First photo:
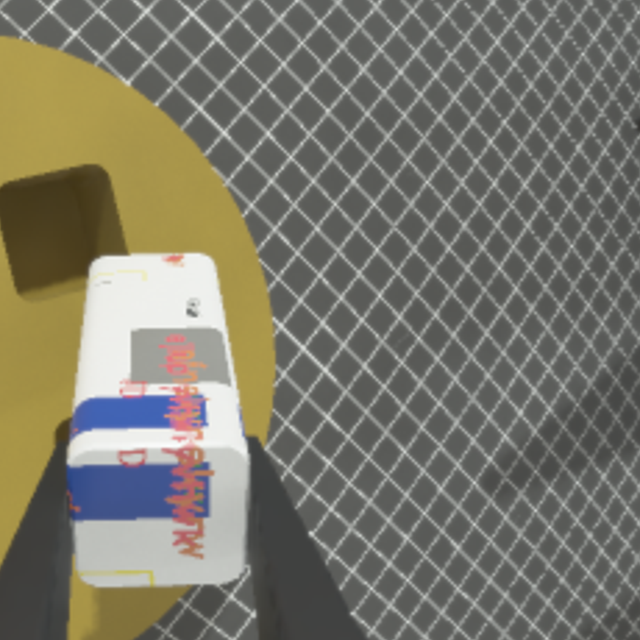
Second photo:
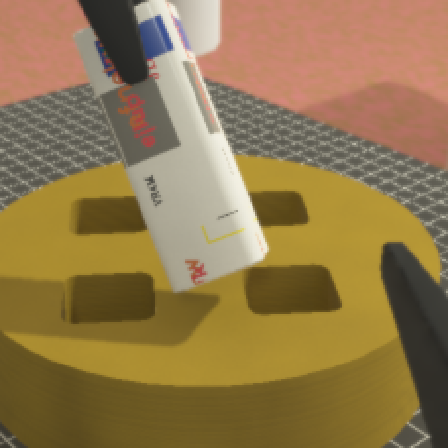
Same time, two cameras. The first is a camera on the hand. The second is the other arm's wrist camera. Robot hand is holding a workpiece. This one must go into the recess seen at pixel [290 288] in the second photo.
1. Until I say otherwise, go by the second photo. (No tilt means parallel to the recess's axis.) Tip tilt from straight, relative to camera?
23° toward the camera.
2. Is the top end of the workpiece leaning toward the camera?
No
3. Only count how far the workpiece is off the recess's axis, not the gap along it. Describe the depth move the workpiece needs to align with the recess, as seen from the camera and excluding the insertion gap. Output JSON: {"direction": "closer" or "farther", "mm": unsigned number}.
{"direction": "farther", "mm": 12.2}
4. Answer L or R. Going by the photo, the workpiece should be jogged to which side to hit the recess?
R
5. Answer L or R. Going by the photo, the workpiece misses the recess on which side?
L
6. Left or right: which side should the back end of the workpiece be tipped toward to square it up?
Right
